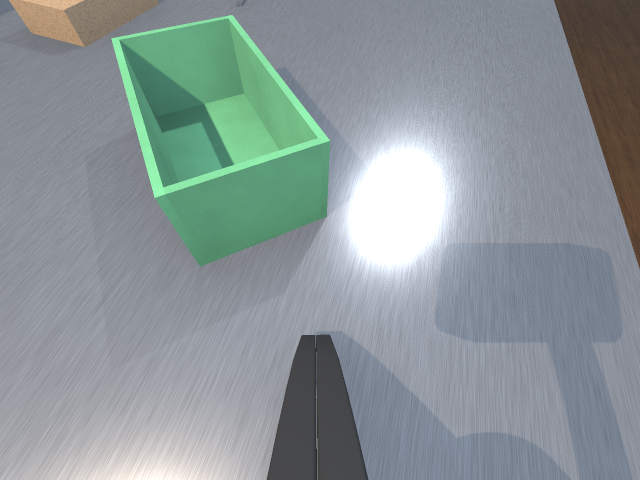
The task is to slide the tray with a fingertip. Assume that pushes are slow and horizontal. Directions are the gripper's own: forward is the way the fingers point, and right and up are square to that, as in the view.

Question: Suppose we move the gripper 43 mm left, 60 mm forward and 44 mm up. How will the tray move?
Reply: It slides along with almost no turn.
